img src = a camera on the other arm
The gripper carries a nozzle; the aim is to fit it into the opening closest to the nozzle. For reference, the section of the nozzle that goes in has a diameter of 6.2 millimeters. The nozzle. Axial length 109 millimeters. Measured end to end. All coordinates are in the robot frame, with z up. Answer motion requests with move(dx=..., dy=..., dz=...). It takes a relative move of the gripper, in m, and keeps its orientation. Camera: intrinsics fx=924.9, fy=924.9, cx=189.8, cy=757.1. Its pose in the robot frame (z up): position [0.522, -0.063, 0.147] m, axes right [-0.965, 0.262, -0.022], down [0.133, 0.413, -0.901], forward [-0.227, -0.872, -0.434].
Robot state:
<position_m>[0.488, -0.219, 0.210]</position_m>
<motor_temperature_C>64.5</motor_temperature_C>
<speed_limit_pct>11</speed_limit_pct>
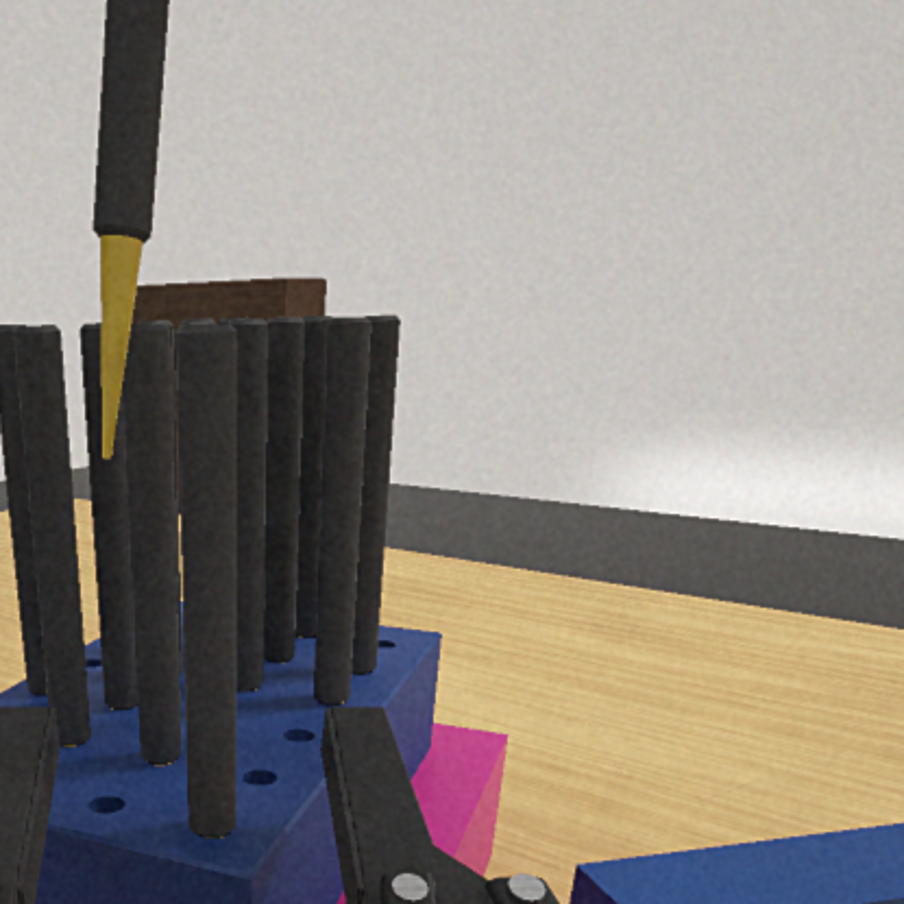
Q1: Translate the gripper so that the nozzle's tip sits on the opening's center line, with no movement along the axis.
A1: move(dx=0.003, dy=-0.004, dz=0.000)
